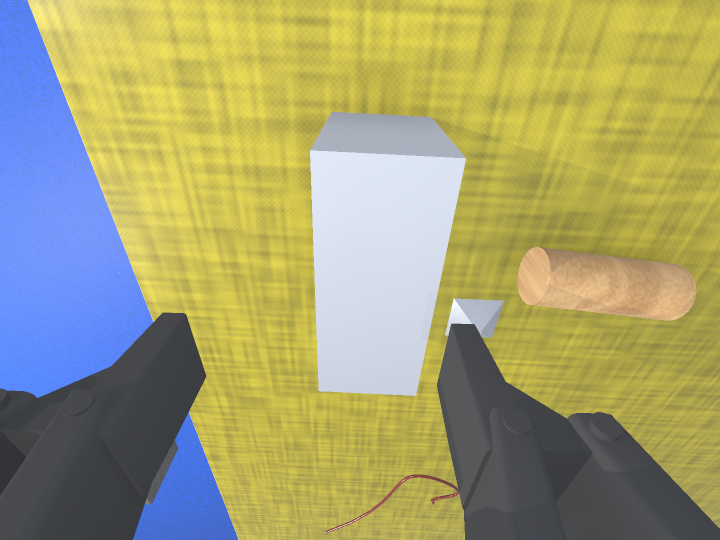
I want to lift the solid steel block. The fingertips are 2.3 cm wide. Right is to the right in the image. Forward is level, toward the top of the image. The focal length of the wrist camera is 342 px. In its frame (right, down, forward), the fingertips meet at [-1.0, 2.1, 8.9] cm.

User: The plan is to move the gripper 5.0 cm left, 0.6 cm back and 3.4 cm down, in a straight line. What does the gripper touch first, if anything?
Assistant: Nothing
